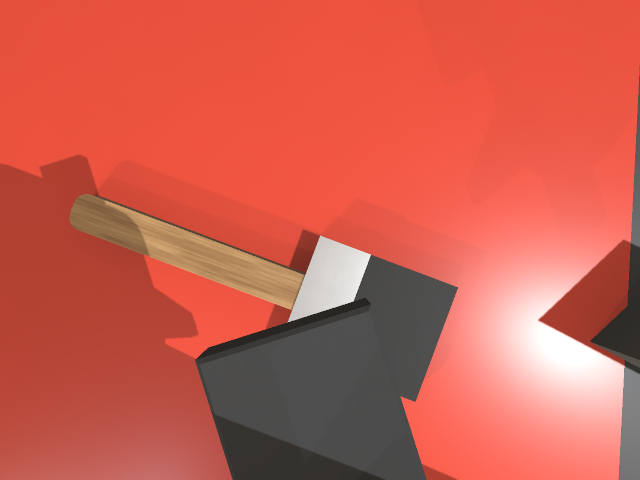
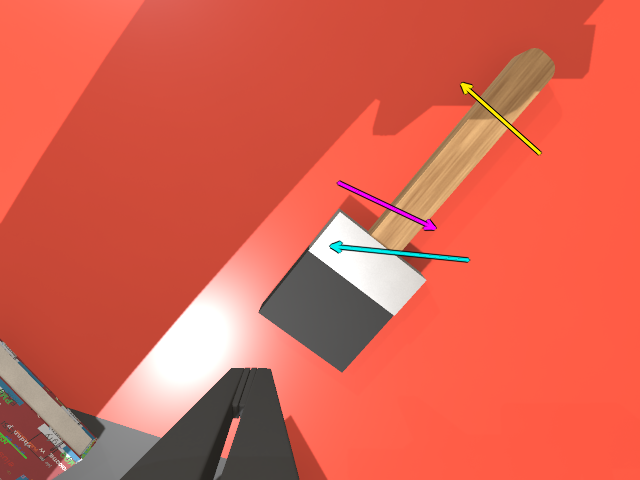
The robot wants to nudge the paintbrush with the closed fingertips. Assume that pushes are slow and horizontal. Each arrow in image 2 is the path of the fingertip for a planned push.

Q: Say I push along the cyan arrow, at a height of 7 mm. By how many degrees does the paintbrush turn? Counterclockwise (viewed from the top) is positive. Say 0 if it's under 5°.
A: 0
